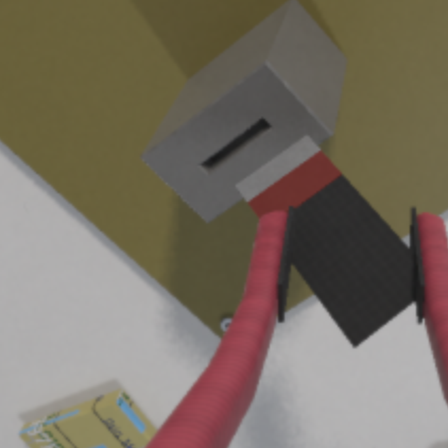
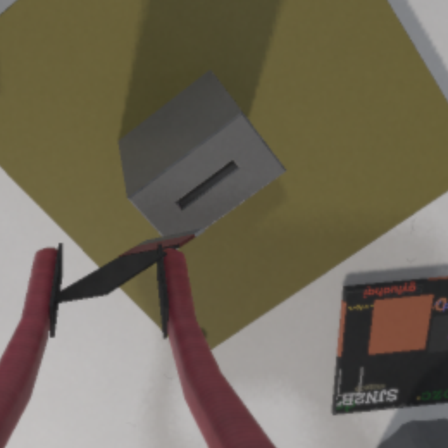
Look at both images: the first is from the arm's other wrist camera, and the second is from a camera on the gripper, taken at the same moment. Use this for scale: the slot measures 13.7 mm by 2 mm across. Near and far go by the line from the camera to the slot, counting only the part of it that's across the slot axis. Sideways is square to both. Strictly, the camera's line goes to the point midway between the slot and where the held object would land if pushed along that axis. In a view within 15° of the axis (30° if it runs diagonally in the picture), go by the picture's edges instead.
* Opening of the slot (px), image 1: (235, 147)
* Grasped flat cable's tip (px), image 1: (272, 161)
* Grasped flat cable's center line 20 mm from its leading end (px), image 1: (343, 248)
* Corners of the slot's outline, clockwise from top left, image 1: (199, 165), (262, 119), (271, 128), (208, 174)
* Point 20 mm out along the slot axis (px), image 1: (206, 216)
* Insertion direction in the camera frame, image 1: [0.03, -0.45, 0.89]
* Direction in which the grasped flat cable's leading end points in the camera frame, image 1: [-0.53, -0.52, 0.67]
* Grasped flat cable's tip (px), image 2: (174, 235)
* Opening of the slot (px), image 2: (207, 185)
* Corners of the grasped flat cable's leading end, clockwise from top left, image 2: (145, 240), (204, 227), (205, 231), (146, 243)
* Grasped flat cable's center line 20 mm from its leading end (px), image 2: (116, 271)
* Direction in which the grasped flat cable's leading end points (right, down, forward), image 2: [0.50, -0.20, 0.84]
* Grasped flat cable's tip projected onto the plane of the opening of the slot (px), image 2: (166, 206)
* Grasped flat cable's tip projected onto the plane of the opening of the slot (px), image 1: (284, 123)

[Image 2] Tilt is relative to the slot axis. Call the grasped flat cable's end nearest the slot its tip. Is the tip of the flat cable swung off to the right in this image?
Yes.

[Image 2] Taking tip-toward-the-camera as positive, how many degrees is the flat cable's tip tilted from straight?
-23 degrees

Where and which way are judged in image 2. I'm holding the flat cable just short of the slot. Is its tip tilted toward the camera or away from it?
Away from the camera.

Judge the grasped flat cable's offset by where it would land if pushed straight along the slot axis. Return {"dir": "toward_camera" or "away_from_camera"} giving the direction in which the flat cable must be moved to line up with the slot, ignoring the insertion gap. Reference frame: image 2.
{"dir": "toward_camera"}

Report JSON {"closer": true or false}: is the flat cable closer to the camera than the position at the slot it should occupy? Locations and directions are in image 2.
{"closer": false}

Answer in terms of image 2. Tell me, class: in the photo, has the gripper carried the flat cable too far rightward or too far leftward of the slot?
It has carried it too far leftward.

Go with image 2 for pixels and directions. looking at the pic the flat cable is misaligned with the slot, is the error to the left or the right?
to the left

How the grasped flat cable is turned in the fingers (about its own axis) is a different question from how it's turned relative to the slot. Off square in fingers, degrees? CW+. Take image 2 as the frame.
-22°

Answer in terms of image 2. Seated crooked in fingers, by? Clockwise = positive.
-22°

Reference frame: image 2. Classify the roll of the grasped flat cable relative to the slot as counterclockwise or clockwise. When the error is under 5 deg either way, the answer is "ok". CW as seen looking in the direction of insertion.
Clockwise

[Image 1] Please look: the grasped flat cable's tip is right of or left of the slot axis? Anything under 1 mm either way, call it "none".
Right

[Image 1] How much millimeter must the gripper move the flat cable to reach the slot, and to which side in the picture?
6 mm to the left
